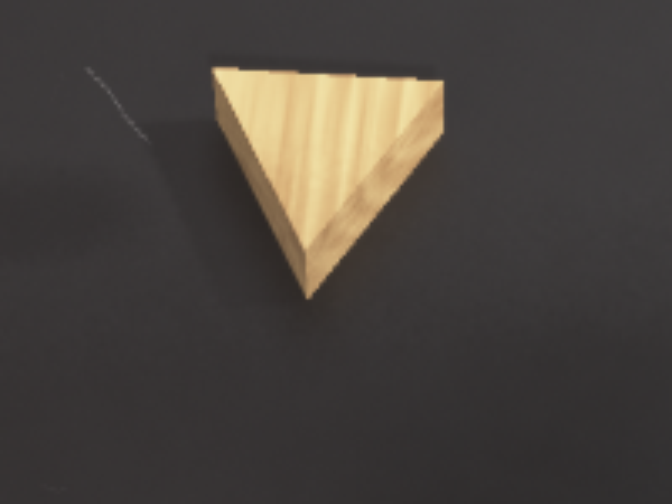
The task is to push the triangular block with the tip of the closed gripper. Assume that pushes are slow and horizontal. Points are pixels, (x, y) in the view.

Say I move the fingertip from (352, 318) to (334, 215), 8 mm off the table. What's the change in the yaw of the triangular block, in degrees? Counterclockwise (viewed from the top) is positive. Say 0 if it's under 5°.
-22
